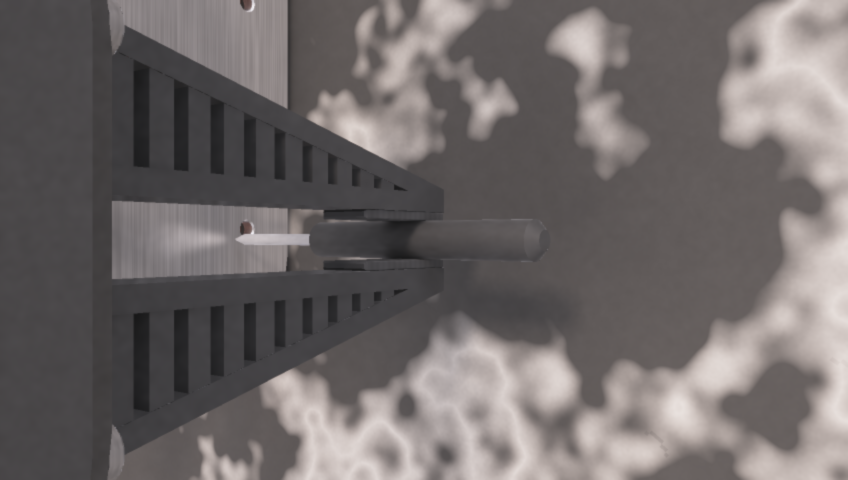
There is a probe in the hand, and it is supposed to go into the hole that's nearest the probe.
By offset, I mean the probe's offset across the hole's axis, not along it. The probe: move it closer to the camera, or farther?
Farther
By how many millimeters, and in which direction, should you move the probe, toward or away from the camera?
4.3 mm away from the camera
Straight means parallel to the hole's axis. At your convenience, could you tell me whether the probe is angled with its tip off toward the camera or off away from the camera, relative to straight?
Away
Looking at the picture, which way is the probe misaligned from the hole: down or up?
Down
